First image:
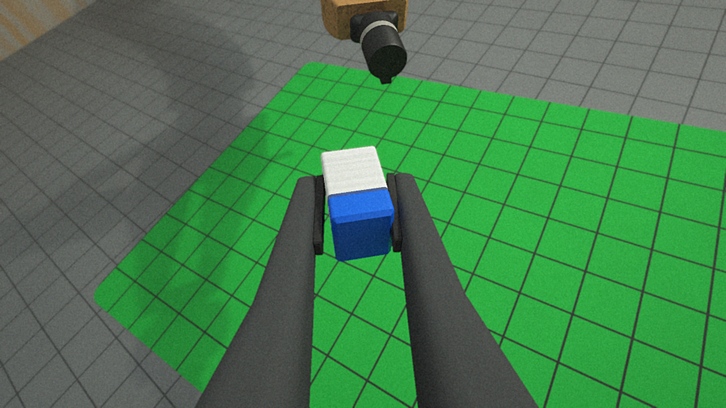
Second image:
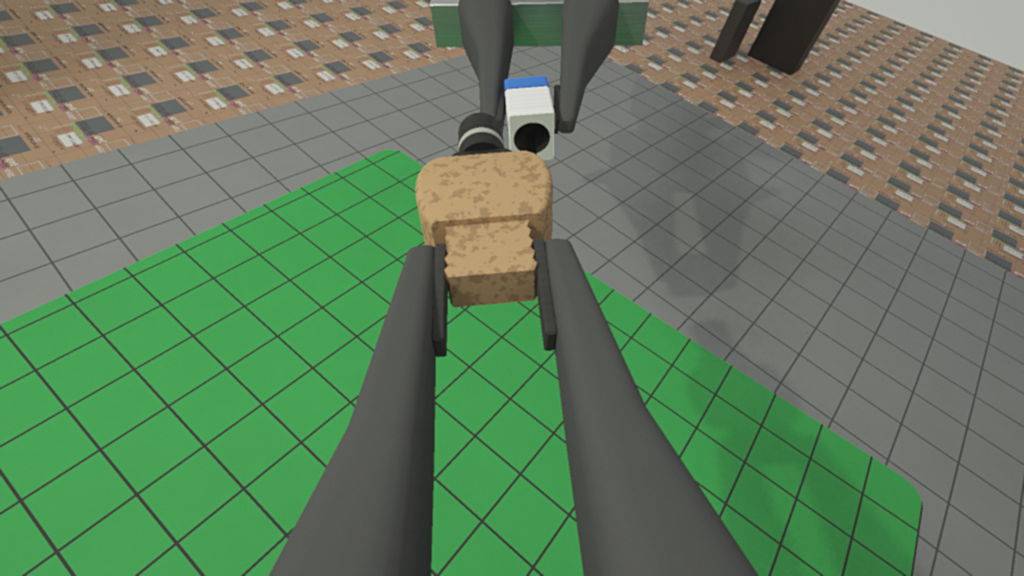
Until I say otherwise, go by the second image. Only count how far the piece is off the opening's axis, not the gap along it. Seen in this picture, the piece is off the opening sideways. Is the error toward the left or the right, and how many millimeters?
Toward the left, 18.1 mm

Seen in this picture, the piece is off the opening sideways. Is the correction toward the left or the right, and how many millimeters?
Toward the right, 18.1 mm

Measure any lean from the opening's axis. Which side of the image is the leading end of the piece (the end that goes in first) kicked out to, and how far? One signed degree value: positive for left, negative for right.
1.6°

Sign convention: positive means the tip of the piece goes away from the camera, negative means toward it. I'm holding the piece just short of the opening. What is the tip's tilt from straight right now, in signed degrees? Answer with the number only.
7.1

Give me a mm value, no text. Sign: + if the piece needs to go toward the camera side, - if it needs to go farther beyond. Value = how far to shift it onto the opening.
-23.7

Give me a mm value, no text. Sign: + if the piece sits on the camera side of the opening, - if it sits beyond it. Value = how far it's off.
23.7
